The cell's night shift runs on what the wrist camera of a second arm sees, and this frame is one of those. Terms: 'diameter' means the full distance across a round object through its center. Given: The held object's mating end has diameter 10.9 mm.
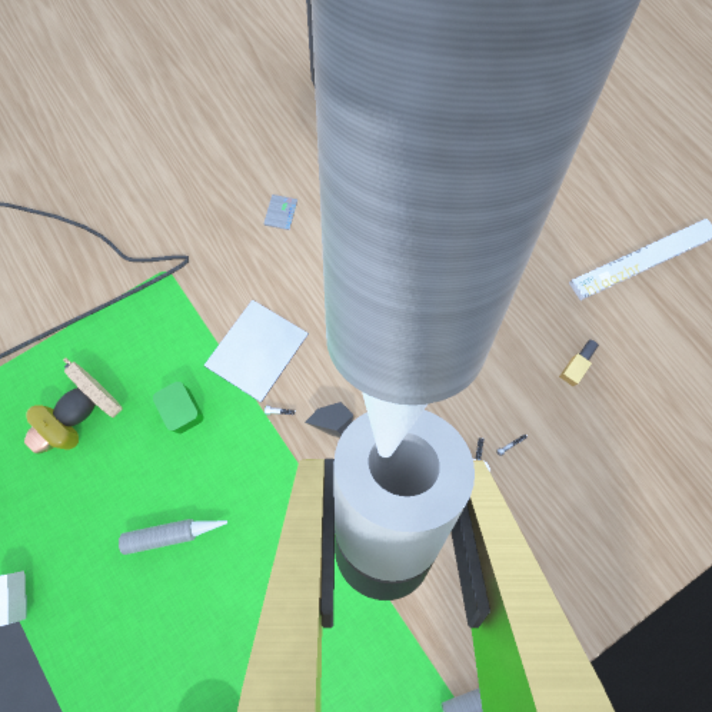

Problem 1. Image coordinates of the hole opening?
(403, 462)
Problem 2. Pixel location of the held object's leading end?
(385, 450)
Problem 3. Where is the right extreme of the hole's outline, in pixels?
(439, 471)
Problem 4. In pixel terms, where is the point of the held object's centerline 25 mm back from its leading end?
(404, 343)
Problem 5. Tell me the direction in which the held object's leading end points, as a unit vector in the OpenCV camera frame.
[0.01, 0.56, 0.83]
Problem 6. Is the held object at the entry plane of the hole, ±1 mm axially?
No
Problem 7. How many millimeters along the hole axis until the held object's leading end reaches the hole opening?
7 mm
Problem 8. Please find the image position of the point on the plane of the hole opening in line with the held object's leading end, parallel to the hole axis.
(381, 472)
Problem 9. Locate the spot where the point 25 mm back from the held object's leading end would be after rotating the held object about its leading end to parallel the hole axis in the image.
(406, 330)
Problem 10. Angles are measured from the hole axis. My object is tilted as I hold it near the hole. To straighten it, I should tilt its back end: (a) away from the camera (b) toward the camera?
a
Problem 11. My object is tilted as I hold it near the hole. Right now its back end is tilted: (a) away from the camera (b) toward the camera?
b
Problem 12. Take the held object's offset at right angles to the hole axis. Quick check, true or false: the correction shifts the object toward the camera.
False
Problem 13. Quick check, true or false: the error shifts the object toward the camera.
True
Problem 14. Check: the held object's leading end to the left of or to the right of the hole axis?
Left
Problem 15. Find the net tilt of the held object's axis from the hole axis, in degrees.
4
